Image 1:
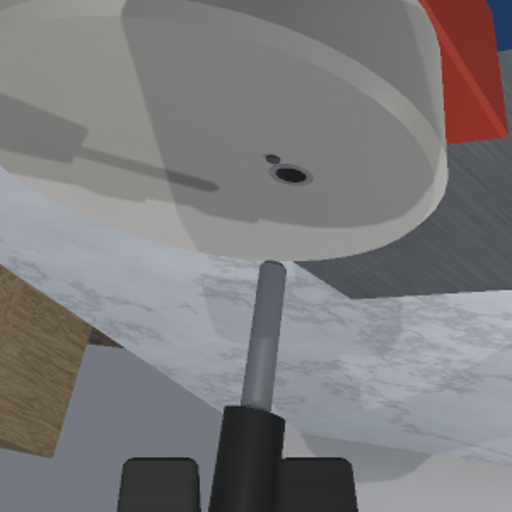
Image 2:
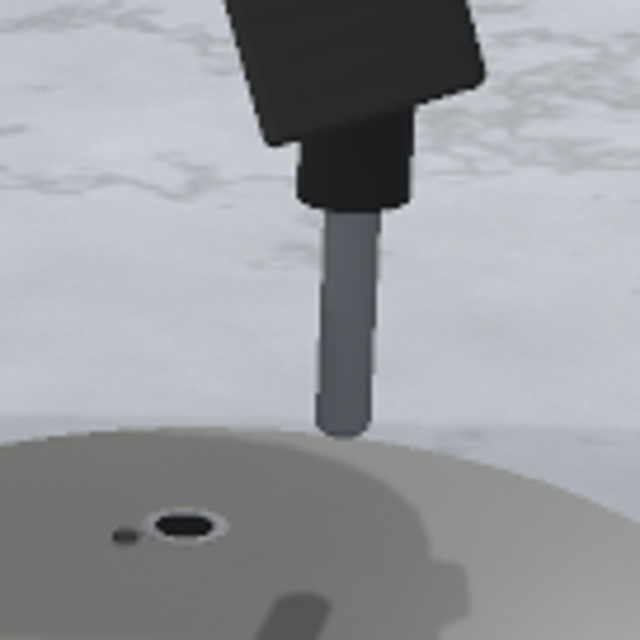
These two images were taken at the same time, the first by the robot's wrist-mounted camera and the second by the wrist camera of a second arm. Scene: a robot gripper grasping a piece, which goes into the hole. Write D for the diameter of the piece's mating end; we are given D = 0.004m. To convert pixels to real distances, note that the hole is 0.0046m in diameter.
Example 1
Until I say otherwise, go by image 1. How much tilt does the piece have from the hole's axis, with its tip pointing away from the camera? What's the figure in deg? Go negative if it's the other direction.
0
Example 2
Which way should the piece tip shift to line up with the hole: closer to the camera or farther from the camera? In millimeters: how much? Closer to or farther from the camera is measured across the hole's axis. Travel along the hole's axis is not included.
closer, 11.5 mm
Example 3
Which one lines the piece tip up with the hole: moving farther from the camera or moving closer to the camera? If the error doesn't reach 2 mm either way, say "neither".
closer
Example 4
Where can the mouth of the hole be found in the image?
[290, 175]
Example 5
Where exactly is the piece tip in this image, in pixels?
[273, 264]
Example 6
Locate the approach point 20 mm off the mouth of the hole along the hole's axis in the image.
[271, 332]
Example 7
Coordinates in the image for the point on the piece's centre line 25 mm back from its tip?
[245, 486]
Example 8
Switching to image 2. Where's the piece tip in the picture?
[342, 431]
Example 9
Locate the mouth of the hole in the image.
[184, 526]
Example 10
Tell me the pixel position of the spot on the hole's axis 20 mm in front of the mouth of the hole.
[190, 276]
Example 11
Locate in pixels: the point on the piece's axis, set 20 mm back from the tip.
[354, 169]
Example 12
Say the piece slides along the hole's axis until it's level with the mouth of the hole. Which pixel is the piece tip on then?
[337, 536]
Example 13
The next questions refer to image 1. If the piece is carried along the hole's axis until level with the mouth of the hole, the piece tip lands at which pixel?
[281, 206]
